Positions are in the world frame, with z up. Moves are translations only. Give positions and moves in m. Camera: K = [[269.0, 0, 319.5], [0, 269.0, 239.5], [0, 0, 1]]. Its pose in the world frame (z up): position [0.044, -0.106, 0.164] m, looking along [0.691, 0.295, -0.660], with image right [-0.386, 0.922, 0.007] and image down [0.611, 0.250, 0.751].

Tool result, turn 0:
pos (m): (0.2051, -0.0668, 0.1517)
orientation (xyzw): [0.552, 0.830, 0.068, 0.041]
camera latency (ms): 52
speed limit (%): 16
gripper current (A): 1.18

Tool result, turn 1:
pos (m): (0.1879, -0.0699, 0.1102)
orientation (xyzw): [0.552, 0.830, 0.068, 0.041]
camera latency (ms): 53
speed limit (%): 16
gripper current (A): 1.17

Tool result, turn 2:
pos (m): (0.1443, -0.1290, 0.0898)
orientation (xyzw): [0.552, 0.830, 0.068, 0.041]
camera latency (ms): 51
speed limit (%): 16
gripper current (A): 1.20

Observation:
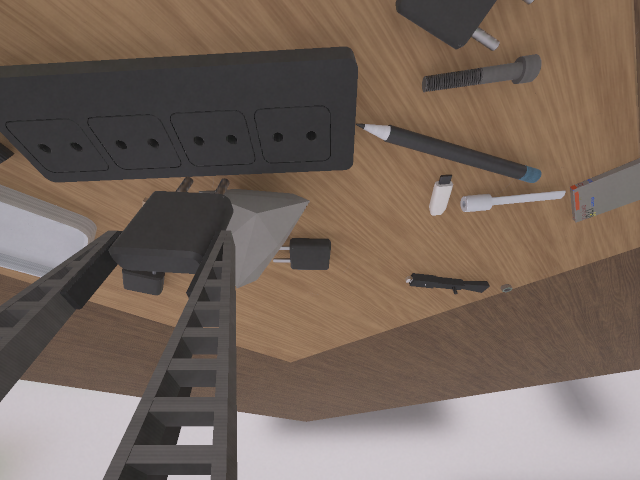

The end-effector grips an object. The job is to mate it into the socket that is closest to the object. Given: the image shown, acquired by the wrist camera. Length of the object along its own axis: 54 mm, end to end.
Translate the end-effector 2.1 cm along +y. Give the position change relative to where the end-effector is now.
(0.0000, 0.0210, 0.0000)
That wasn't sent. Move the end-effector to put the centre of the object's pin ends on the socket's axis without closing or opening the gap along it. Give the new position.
(0.1397, -0.1328, 0.0898)
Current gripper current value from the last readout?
1.20 A
